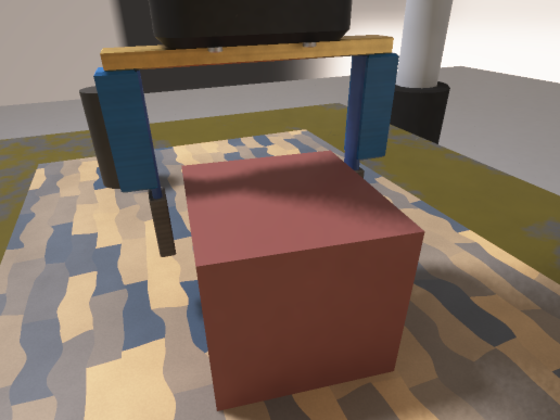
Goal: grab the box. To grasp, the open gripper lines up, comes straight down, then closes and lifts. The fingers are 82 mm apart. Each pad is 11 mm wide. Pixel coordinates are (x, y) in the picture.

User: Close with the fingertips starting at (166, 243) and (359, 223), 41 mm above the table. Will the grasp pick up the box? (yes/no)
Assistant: yes
